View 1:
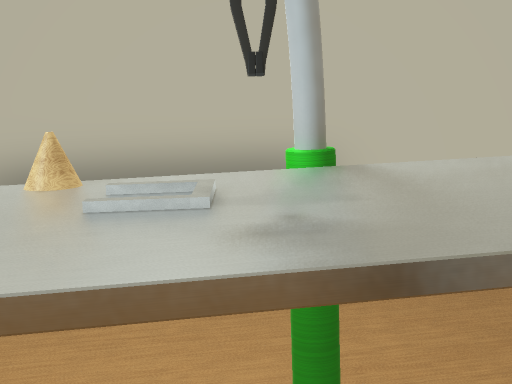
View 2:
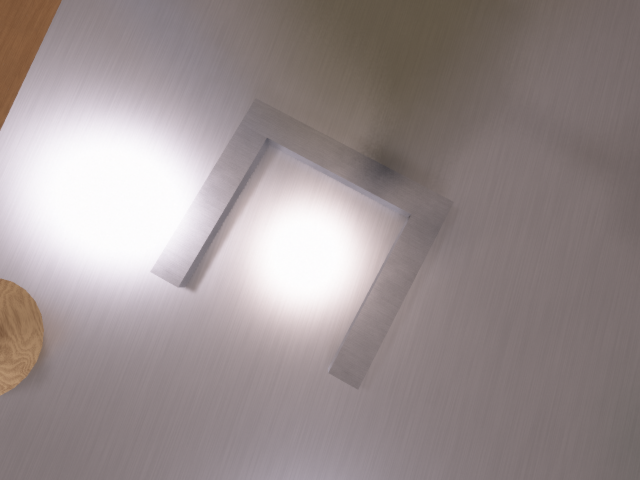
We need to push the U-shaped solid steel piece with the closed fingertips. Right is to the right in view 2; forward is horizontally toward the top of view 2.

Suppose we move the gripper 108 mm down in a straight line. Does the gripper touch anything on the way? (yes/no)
no
